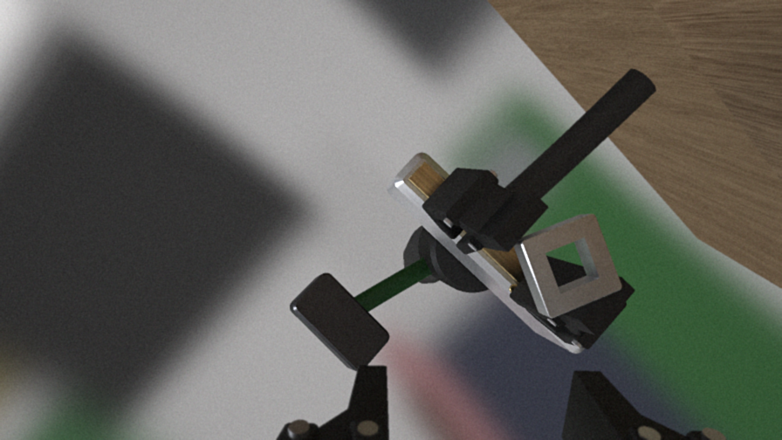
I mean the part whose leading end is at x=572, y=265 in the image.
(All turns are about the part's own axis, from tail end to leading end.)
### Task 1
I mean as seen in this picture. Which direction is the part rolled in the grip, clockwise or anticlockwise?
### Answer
Clockwise

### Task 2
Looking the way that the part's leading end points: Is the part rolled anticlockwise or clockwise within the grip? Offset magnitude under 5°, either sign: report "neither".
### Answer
Anticlockwise
